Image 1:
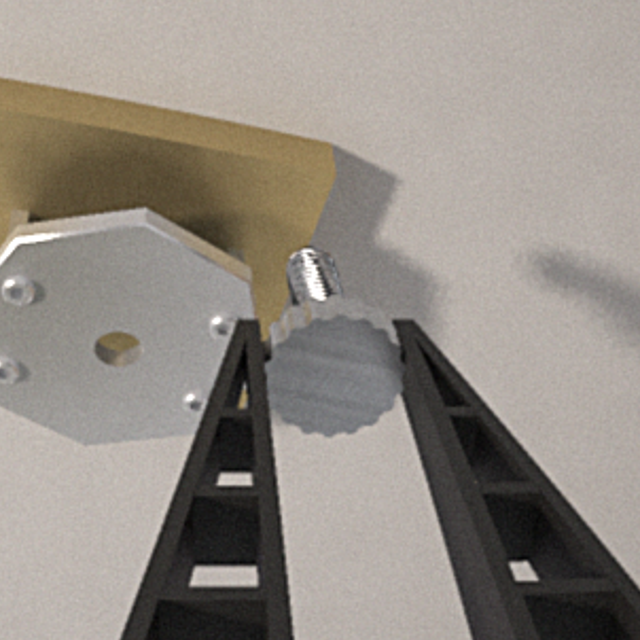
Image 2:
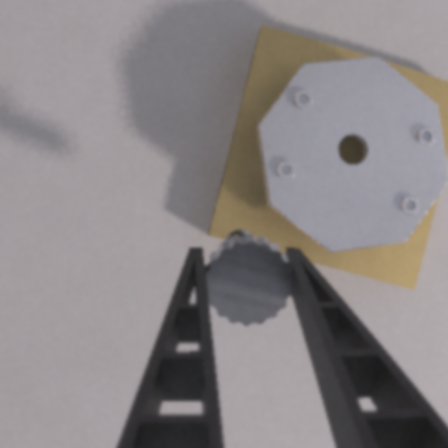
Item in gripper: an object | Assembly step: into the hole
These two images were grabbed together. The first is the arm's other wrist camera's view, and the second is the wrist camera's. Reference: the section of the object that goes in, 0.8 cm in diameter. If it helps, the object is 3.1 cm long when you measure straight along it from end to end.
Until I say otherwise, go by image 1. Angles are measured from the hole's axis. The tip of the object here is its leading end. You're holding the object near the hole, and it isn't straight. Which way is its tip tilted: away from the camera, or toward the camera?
away

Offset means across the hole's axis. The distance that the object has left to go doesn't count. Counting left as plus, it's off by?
-32 mm

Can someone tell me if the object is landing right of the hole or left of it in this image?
It's landing right of it.

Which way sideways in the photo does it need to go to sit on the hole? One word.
left

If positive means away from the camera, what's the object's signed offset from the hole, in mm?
-25 mm
